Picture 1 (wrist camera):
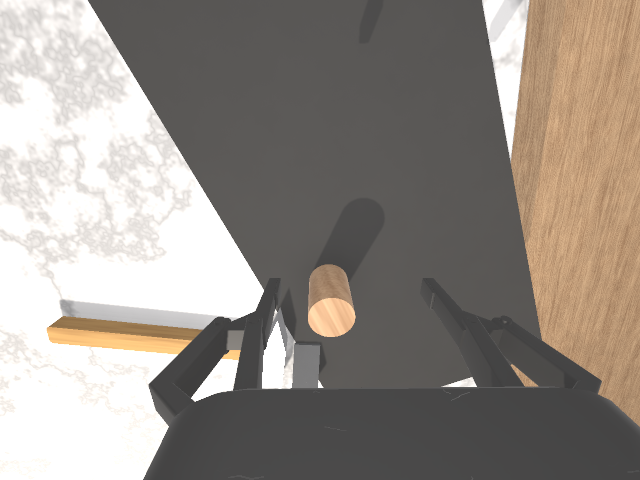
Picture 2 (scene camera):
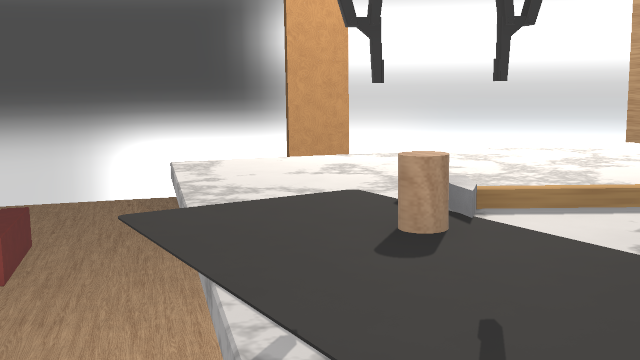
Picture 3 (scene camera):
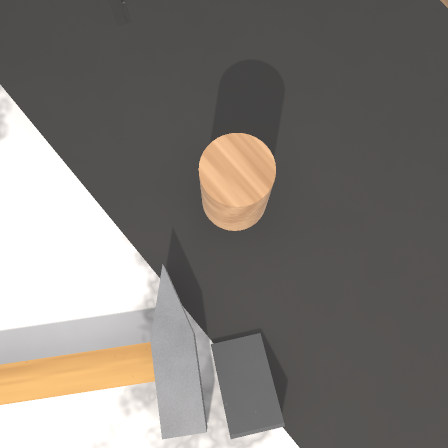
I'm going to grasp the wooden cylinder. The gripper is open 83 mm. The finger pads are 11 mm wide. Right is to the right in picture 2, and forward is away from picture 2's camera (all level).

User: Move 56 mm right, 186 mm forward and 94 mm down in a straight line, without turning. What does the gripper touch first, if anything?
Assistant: Nothing
